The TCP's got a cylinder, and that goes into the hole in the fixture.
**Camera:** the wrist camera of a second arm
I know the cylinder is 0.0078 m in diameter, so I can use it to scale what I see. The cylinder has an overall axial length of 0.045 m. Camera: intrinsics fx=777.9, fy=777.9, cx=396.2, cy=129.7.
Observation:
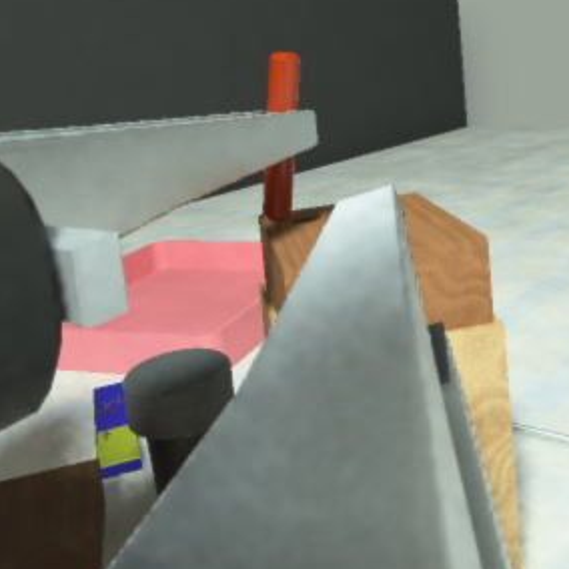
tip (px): (276, 218)
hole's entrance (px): (302, 218)
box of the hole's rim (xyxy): [287, 215, 317, 222]
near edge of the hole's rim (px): (303, 222)
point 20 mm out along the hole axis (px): (295, 149)
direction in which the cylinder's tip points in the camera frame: [-0.08, 0.98, 0.20]
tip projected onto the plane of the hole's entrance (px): (278, 229)

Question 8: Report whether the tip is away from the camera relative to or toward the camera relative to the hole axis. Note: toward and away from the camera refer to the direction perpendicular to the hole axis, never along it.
toward

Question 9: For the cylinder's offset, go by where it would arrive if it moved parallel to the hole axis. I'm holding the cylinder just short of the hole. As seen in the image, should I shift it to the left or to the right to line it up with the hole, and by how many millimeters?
To the right, 7.1 mm

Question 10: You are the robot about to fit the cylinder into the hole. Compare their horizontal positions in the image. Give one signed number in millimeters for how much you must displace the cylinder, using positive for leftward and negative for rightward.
-7.1 mm

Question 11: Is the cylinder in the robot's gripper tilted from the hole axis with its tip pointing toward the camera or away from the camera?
away

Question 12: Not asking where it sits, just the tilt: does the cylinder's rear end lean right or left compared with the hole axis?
right

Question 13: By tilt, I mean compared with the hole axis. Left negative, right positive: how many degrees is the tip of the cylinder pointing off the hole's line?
-9°
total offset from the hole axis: 11.9 mm
